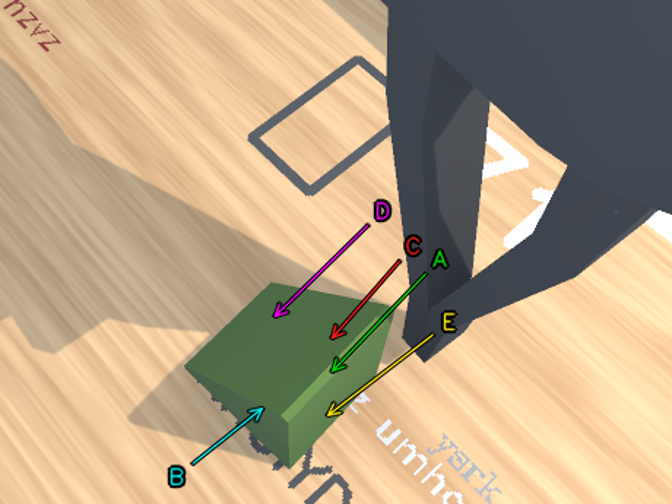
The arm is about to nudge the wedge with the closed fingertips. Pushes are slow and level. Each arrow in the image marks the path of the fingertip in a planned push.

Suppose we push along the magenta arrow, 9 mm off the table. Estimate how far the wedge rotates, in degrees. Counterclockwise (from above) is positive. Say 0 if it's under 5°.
25
